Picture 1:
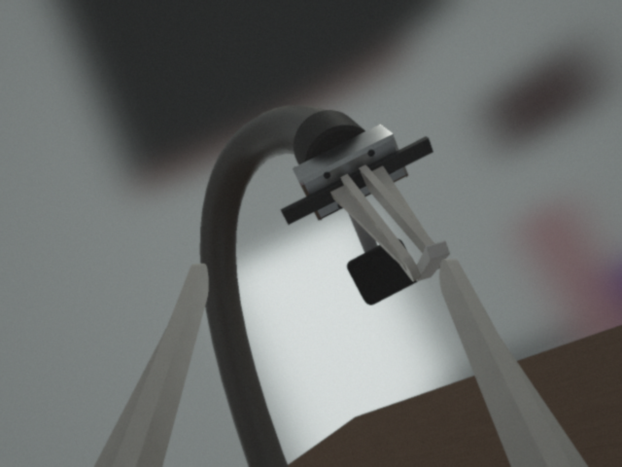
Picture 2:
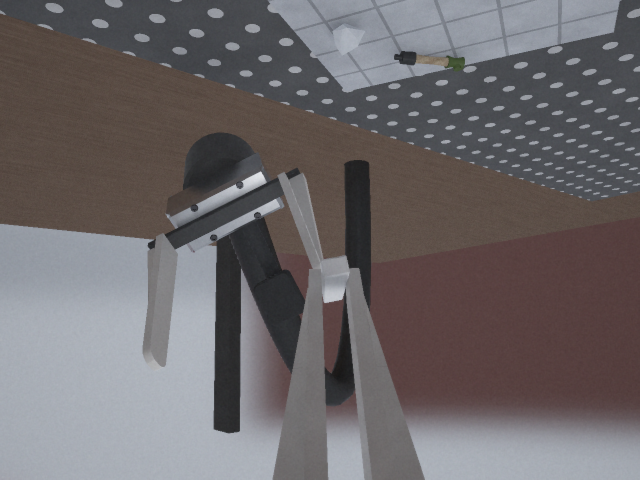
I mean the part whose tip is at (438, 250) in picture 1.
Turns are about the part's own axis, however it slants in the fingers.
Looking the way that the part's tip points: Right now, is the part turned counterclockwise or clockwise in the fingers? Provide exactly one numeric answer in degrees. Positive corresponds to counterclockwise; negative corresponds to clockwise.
+10
